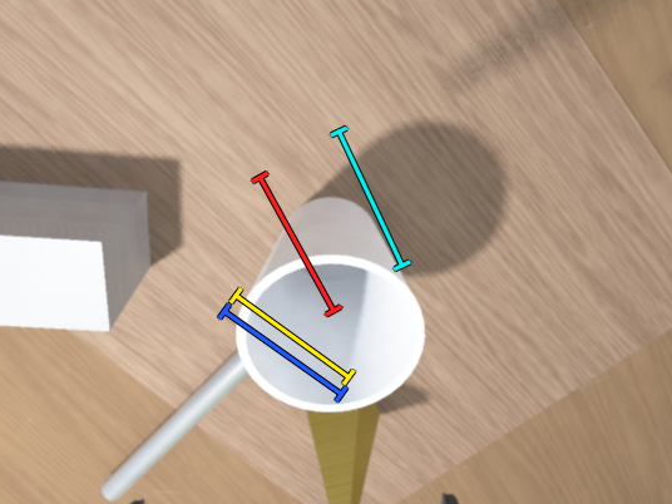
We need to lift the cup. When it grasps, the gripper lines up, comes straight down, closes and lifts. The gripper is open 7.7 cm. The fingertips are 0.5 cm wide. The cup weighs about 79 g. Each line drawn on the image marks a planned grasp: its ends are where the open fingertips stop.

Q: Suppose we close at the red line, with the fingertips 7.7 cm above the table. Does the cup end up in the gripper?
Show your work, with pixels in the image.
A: Open fingertips: (259, 177) and (333, 310)
Way in: clear.
The fingers overlap it by 2.4 cm from their tips.
Width at the pads: 0.5 cm
Once gripped, the pads press on it about 5° from head-on.
Weight: about 79 g
Center of mass: (330, 279), 3.9 cm horizontally from the middle of where it's gripped
The pads can hold that.
Answer: Yes
